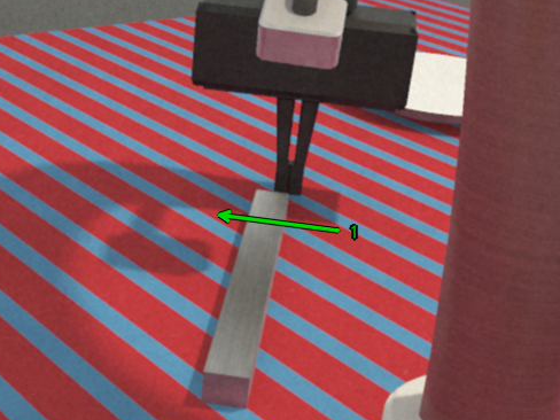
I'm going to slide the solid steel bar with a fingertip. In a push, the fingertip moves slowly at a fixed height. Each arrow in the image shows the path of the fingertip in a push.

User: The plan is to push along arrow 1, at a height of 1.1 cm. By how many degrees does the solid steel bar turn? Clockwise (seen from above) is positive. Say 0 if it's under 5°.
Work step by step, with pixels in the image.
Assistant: The push goes from (338, 230) to (219, 215).
In the image, it goes mostly left.
The center of mass is at (252, 280).
The push's line passes above the center of mass.
Pushing left, above the center of mass, turns it counterclockwise.
Answer: -21
